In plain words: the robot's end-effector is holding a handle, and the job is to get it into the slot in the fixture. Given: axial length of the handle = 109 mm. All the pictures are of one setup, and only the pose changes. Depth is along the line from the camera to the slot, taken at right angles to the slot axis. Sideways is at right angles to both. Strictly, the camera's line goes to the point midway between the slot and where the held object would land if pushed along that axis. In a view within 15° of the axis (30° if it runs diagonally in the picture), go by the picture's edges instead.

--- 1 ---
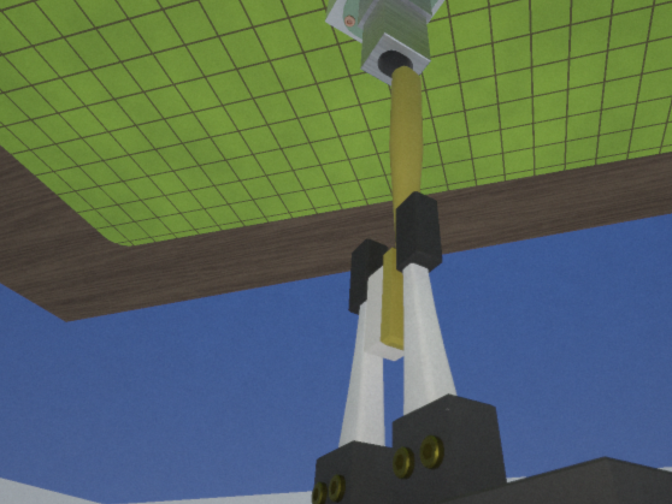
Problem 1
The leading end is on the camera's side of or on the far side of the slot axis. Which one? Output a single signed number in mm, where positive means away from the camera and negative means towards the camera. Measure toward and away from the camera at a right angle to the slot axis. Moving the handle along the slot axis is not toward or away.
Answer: -2.9
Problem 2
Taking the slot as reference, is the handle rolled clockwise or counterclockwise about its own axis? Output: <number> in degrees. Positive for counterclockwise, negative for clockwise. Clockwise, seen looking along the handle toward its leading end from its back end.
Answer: 0
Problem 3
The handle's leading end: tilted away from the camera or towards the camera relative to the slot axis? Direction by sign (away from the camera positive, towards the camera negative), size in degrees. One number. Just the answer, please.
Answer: -1
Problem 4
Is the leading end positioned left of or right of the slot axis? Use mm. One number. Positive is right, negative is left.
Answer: 4.2
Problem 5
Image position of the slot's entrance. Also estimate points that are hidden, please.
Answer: [395, 65]
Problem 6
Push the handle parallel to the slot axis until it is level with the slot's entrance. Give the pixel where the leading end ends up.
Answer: [406, 58]

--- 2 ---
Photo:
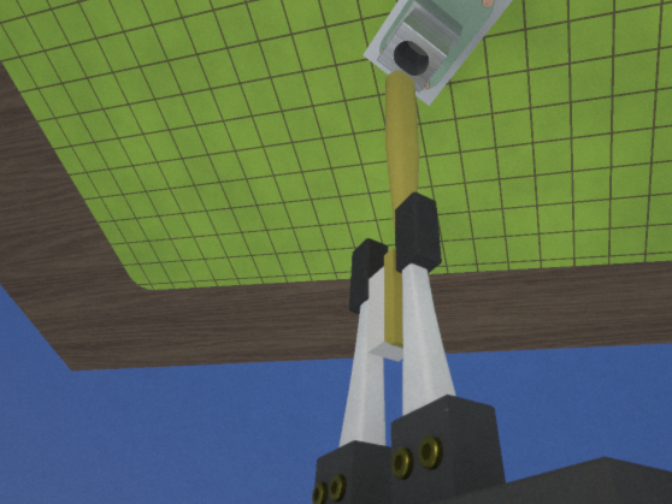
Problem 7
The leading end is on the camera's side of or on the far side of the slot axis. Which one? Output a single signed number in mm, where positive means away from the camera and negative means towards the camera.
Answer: 5.2
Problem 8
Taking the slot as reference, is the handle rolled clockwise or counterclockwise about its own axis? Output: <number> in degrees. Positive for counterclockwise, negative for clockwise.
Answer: 0
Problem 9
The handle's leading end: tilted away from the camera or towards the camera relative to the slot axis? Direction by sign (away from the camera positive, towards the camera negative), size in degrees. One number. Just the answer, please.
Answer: -10
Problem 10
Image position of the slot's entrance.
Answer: [411, 58]
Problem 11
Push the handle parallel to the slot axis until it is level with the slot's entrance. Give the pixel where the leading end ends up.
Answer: [404, 69]

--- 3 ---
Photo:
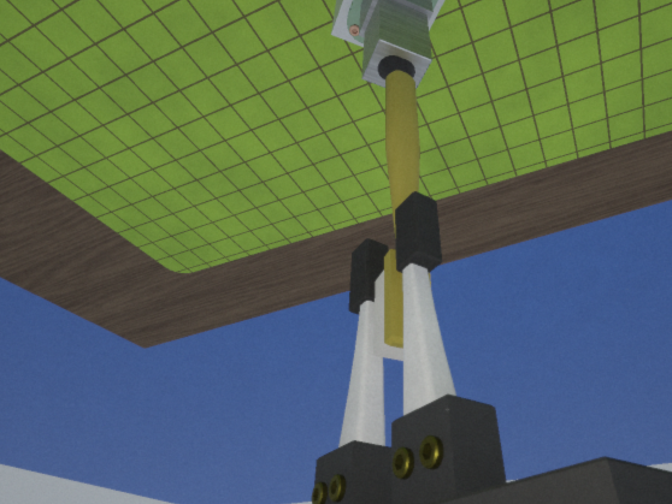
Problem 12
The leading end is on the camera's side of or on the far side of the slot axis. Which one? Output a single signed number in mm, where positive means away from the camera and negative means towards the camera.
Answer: 0.7
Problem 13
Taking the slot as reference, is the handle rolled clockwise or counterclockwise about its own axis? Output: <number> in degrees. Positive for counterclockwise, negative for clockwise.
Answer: 0
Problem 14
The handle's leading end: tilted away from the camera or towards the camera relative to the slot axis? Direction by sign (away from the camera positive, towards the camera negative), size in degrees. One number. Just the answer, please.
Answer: 0
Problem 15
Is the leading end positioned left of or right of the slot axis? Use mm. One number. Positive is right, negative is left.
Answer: 1.4
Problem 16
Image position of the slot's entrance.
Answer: [396, 70]
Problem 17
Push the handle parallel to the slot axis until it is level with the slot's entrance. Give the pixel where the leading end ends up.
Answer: [400, 71]

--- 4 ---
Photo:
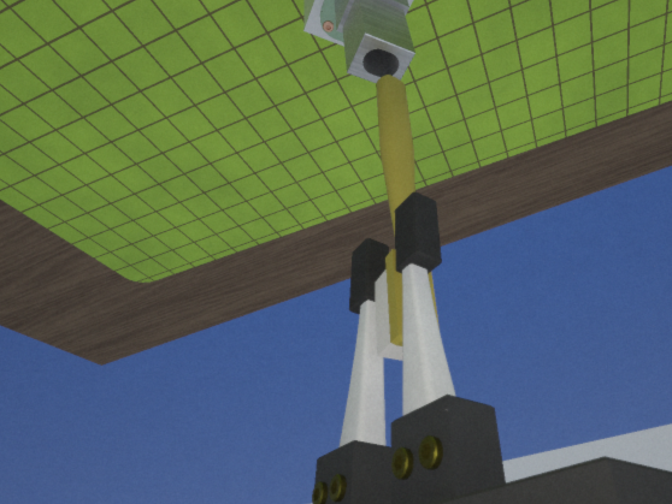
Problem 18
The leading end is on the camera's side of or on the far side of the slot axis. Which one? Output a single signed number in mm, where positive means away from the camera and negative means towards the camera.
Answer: 1.8
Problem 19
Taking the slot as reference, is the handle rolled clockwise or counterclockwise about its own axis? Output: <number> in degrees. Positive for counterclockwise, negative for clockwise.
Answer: 0
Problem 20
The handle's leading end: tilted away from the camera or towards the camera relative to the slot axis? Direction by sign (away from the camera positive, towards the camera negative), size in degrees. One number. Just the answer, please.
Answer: 2
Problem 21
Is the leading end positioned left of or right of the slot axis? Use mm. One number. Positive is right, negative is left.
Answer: 2.2
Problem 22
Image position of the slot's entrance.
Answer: [381, 63]
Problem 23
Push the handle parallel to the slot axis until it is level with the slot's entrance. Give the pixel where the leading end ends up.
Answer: [387, 66]

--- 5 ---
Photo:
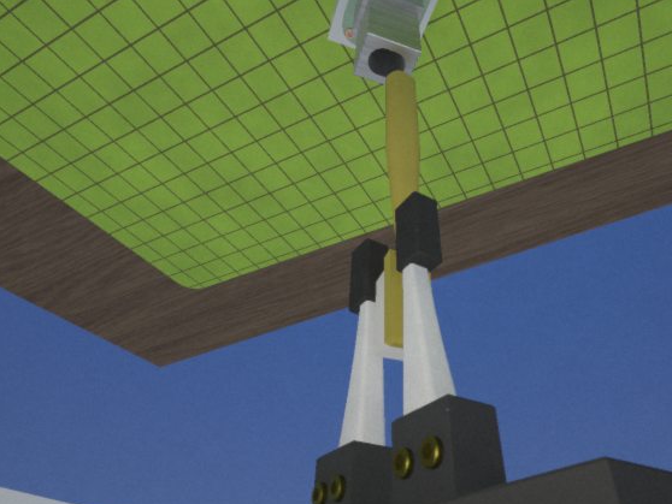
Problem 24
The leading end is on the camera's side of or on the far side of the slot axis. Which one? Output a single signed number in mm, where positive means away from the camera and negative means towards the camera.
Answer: 2.1
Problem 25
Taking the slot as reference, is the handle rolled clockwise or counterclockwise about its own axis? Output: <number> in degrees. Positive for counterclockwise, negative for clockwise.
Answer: -1
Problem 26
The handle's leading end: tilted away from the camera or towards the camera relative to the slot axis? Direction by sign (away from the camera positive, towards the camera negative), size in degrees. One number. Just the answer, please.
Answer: -3
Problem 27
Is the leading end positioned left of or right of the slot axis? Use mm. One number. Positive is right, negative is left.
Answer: 5.1
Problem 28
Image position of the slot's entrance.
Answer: [386, 63]
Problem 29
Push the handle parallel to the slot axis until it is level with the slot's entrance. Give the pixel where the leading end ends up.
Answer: [400, 68]

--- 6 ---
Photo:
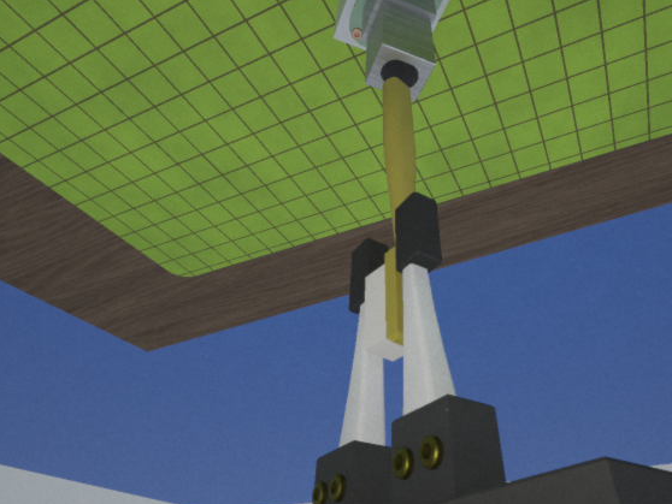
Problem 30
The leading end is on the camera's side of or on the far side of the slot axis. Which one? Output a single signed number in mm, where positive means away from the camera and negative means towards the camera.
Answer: 3.8
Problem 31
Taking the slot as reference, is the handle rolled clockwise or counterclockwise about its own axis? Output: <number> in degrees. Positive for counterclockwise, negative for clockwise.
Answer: -18
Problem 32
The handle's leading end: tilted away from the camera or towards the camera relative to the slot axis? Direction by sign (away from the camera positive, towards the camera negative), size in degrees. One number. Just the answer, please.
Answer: 2
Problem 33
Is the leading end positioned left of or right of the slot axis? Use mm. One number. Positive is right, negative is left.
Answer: -1.5
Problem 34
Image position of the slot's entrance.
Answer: [399, 74]
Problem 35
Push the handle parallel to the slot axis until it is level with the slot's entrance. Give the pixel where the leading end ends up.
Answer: [396, 83]

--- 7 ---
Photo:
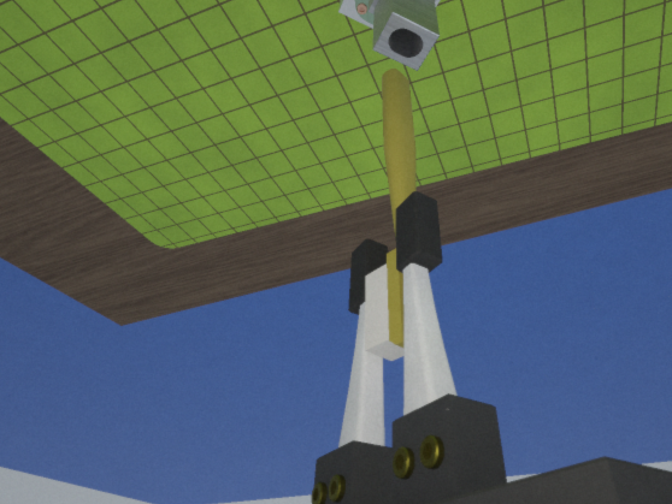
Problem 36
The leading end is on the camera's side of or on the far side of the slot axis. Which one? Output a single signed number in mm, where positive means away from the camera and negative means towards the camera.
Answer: -0.3
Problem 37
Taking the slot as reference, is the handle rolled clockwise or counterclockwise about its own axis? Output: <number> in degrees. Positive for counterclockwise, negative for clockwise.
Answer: -18
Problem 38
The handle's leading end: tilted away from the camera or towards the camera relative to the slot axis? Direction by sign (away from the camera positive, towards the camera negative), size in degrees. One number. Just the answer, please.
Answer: -1
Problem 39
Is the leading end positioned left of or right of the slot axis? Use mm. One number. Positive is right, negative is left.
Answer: -4.6
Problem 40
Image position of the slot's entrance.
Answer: [405, 43]
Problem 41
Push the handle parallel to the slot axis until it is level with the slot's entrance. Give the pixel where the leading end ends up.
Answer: [394, 43]
